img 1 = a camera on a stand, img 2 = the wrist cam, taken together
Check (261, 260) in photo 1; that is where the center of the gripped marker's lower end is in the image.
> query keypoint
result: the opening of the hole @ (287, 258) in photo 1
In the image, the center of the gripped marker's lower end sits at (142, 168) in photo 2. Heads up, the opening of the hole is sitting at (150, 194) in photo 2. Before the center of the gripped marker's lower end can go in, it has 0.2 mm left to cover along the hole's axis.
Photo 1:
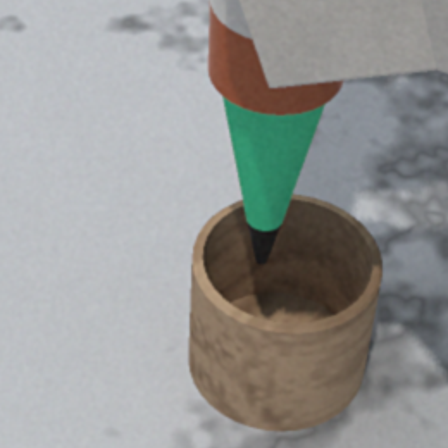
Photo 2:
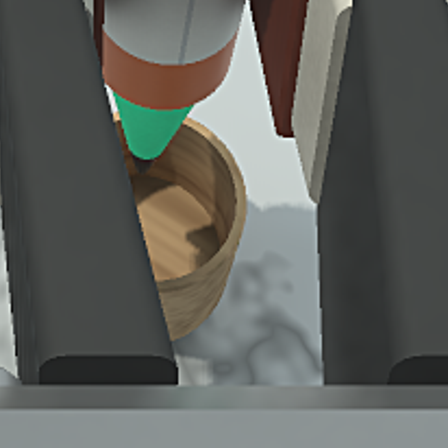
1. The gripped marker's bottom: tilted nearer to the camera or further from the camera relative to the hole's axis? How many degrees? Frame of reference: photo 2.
1 deg nearer
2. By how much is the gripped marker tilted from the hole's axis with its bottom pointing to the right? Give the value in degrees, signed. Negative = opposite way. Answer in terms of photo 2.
-1
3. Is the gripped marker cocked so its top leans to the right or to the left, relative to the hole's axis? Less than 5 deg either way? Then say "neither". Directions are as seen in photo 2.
neither
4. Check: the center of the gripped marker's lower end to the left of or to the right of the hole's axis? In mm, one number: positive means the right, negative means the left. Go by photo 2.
-1.6
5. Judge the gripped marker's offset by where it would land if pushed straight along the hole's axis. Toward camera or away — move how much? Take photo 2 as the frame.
3.6 mm toward the camera.
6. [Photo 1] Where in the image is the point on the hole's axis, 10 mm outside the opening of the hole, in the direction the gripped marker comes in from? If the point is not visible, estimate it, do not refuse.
(293, 209)
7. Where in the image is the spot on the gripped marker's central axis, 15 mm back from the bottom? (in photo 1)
(267, 185)
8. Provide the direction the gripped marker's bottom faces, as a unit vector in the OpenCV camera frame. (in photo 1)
[-0.05, 0.67, 0.74]
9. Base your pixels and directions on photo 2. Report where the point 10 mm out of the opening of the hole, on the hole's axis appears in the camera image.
(154, 164)
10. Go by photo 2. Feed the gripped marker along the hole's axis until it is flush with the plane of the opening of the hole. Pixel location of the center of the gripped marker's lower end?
(142, 169)
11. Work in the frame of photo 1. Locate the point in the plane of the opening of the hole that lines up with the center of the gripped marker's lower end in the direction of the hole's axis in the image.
(261, 261)
